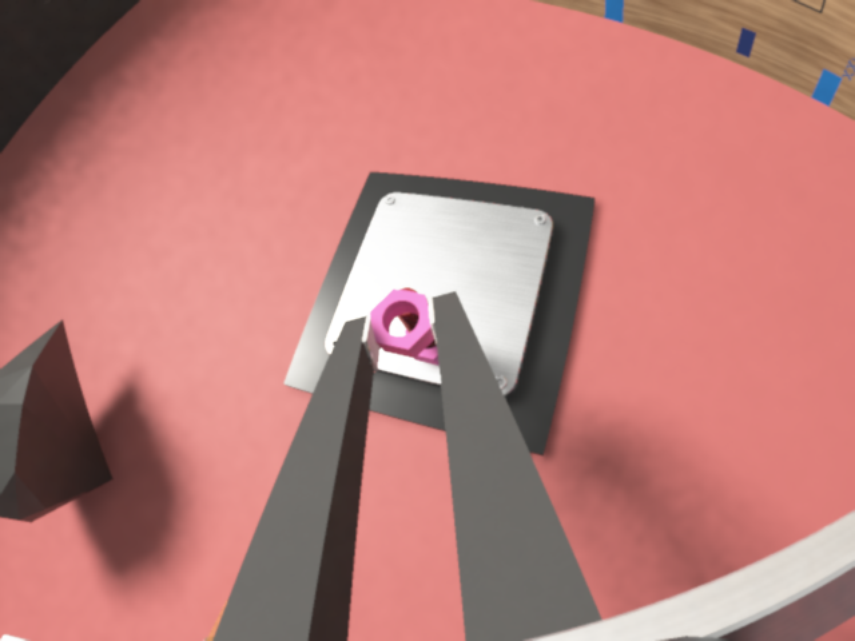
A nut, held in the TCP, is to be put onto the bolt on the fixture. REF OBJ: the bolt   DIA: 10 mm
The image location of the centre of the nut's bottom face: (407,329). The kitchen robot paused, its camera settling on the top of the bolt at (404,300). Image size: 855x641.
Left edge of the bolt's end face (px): (390,302)
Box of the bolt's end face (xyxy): [390, 286, 419, 315]
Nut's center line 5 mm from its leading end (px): (403,322)
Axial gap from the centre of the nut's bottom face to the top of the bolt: 7.5 mm
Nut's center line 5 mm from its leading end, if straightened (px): (402,322)
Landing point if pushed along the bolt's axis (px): (414,338)

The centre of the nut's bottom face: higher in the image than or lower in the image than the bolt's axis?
Lower

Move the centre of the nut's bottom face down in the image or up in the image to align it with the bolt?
Up

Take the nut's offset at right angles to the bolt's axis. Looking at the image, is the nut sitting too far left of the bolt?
No
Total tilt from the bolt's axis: 3°
